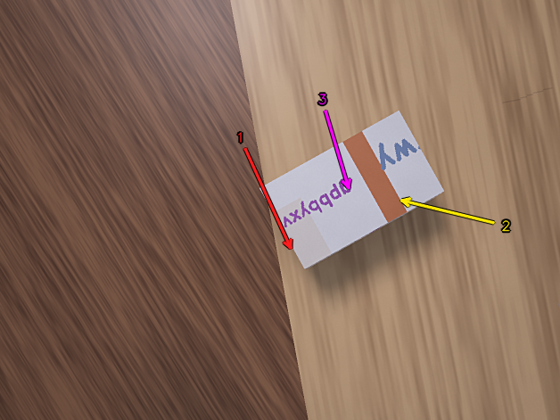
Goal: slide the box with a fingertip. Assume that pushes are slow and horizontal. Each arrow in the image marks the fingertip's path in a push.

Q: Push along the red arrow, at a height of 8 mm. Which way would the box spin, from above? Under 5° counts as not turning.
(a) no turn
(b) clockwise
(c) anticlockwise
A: c
